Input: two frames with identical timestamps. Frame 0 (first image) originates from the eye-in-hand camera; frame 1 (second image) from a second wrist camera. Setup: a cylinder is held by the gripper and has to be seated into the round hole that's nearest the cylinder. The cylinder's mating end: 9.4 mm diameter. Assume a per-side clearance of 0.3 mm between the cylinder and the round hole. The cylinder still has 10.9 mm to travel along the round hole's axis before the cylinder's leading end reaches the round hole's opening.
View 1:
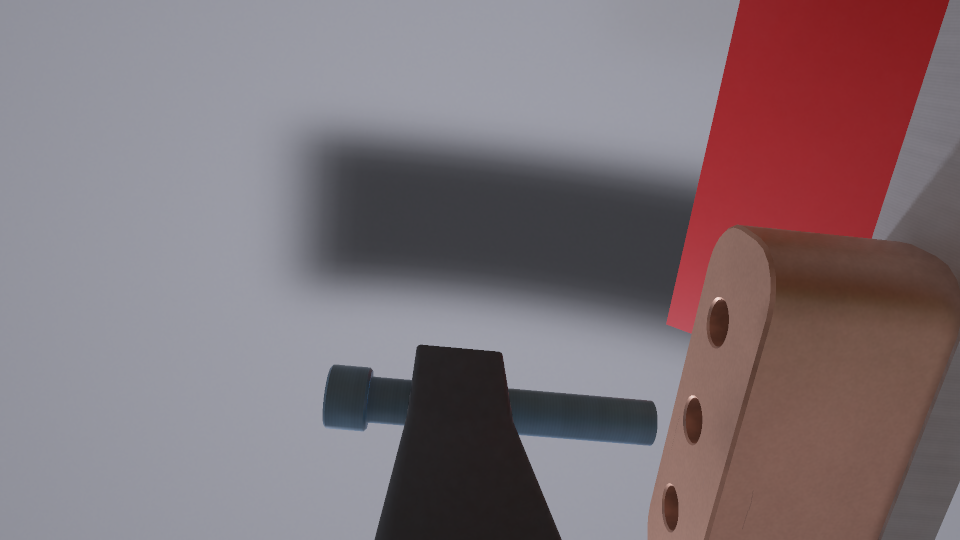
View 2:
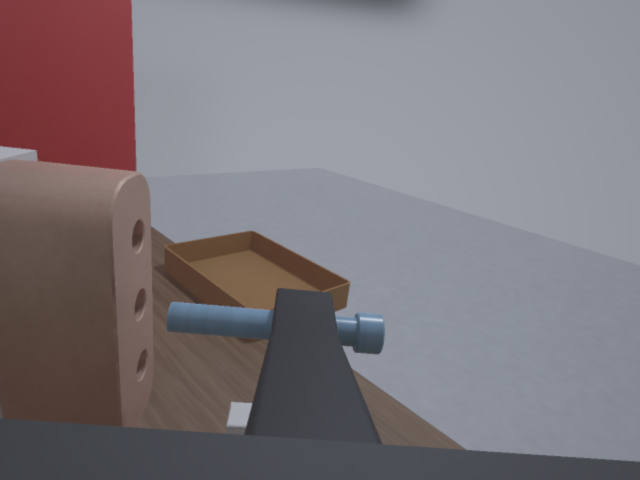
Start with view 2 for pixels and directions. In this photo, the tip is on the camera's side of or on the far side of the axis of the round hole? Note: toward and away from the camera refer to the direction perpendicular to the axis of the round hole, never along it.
camera's side
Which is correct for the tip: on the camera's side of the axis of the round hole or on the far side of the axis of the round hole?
camera's side
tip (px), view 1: (650, 423)
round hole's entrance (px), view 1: (692, 420)
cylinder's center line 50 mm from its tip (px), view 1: (415, 403)
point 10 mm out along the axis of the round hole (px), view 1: (648, 416)
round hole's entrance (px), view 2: (140, 304)
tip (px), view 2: (170, 316)
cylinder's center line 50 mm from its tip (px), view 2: (326, 329)
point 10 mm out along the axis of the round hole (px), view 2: (171, 307)
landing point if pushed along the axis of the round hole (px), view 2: (135, 313)
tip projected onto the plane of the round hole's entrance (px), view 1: (699, 427)
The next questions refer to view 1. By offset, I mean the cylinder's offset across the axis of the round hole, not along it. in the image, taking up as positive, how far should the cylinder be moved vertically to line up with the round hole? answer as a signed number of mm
+1 mm
